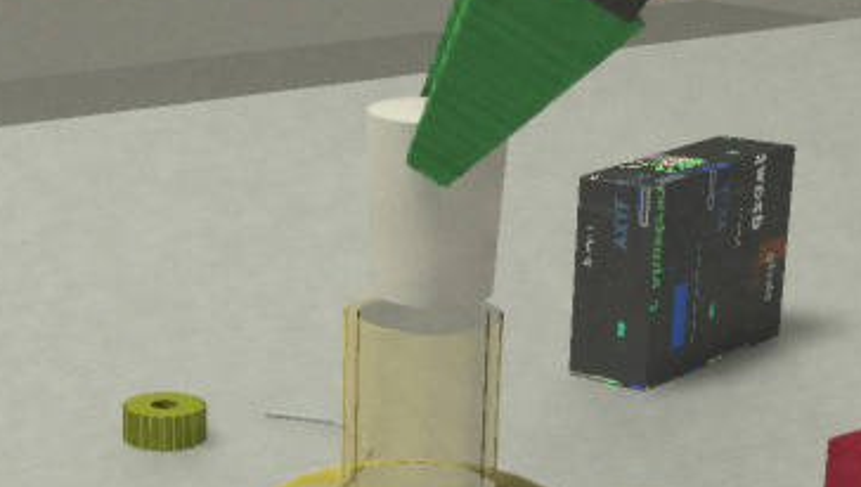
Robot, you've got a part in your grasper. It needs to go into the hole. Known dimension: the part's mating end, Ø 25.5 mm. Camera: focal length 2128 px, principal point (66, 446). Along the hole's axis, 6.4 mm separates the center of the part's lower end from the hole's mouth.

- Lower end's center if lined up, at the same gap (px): (424, 283)
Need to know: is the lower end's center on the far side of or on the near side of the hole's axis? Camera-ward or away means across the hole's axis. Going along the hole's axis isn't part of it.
Near side
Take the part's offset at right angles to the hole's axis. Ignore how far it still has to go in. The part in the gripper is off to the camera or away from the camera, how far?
To the camera, 5.4 mm.
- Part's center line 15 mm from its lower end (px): (434, 216)
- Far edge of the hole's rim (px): (423, 296)
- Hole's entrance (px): (423, 313)
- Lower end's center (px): (430, 290)
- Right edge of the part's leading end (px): (492, 292)
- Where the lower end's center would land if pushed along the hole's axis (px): (429, 321)
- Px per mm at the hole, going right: 5.1
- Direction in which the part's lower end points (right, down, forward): [0.02, 0.94, 0.35]
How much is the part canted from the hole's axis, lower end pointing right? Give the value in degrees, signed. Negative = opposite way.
-1
